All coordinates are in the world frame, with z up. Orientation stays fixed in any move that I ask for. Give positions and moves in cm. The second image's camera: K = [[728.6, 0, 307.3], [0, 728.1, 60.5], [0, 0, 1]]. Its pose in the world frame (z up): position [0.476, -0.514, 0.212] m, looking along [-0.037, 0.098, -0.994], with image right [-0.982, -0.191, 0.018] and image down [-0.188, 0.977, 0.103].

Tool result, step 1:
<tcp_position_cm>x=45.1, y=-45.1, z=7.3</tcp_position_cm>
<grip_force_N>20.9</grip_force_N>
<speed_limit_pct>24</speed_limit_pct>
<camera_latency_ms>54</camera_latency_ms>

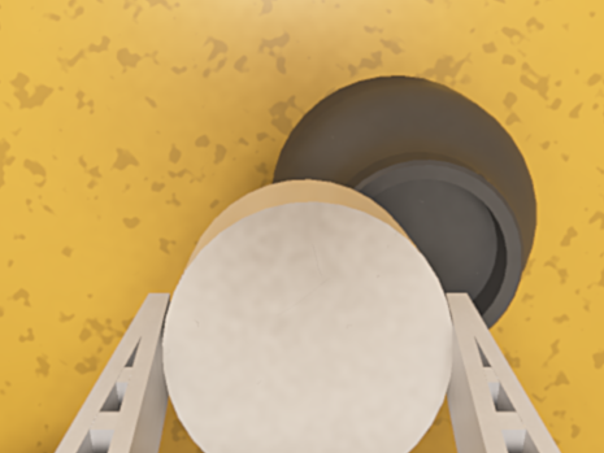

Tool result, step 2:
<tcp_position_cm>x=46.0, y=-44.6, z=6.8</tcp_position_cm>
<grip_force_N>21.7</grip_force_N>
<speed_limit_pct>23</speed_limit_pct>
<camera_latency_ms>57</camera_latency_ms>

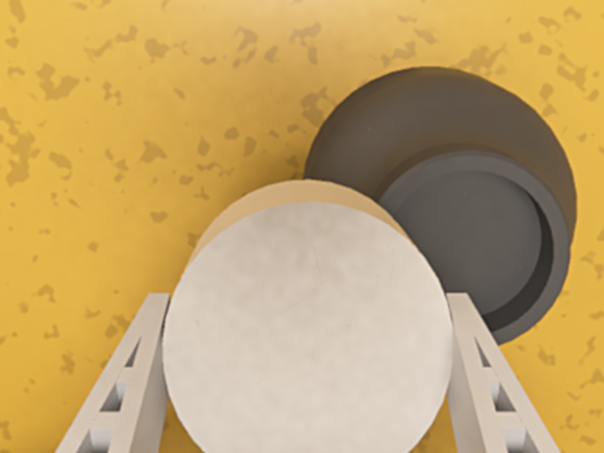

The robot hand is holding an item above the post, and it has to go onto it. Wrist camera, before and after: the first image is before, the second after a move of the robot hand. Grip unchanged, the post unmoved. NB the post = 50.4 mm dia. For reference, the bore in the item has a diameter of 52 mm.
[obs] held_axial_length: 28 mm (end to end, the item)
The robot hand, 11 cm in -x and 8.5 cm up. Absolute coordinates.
x=35.0, y=-44.6, z=15.3

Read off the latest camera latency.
57 ms

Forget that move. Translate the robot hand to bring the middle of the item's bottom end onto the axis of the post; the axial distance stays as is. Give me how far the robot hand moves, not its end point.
x=-3.7, y=-1.5, z=0.0

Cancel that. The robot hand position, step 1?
x=45.1, y=-45.1, z=7.3
